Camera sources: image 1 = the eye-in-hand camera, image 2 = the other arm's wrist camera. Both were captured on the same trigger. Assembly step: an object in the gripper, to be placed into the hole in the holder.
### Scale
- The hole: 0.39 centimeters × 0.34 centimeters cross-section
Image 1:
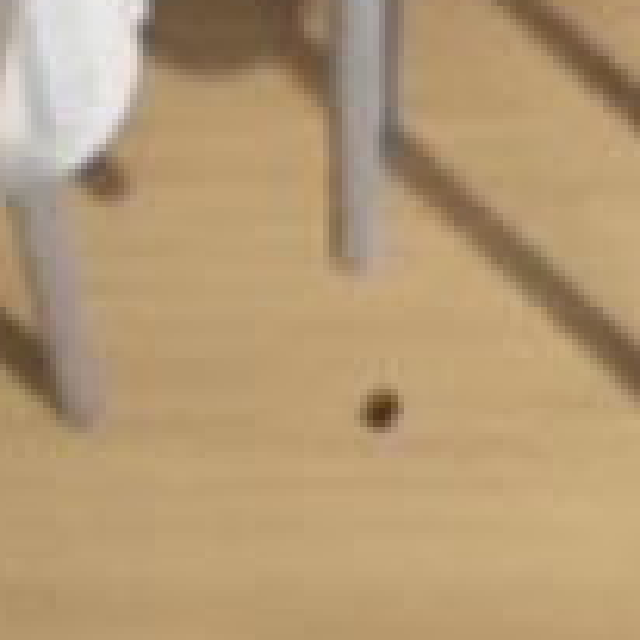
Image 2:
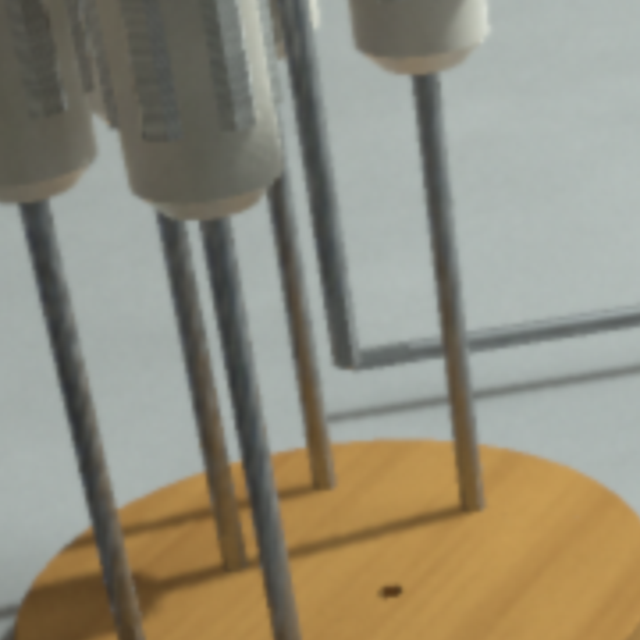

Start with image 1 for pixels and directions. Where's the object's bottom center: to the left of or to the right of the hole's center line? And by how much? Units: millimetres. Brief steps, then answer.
Bottom at [354, 254], hole at [378, 407]
Gap along the axis ≈ 34.4 mm
Pushed straight in, it lands at [349, 407]
Its miss has a component of 28.9 px left
Scale that way ≈ 11.61 px/mm
Offset = 28.9 / 11.61 = 2.5 mm
Answer: 2.5 mm left
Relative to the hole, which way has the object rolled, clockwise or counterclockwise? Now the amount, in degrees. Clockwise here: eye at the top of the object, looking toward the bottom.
Unclear from this view: probably between 25° clockwise and 10° counterclockwise. I'd look again from closer, or from another side.
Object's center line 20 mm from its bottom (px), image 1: [354, 144]
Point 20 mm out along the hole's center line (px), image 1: [383, 323]
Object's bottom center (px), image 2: [347, 365]
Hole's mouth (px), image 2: [389, 591]
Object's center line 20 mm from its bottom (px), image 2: [324, 212]
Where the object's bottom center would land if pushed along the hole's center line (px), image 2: [381, 600]
